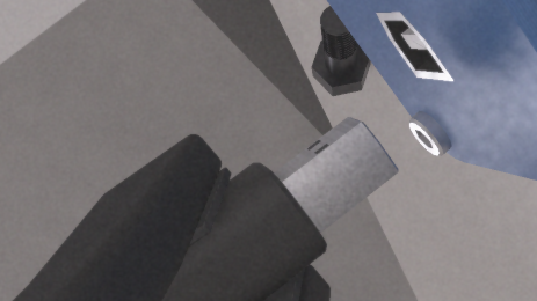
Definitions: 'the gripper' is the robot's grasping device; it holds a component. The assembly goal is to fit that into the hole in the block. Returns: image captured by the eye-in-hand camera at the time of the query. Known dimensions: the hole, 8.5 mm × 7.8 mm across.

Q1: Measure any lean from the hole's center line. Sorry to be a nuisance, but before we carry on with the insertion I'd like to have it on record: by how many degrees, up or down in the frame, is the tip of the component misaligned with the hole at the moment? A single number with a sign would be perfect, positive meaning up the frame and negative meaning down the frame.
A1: -3°
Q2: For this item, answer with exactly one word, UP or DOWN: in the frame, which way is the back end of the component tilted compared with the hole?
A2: UP
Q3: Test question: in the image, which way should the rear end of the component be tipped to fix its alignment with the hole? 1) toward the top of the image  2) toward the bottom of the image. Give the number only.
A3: 2
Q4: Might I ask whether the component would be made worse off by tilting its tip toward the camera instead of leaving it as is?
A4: Yes
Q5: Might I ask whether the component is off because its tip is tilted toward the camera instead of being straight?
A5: Yes
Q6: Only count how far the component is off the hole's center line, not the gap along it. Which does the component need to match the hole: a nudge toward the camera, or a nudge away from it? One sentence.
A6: It needs a nudge toward the camera.
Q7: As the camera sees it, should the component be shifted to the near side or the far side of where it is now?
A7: the near side
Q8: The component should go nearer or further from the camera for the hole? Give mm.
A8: Nearer, 2 mm.
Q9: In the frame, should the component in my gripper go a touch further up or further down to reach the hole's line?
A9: up
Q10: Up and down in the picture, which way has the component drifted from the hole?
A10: Down
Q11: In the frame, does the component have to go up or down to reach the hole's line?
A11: It has to go up in the frame.
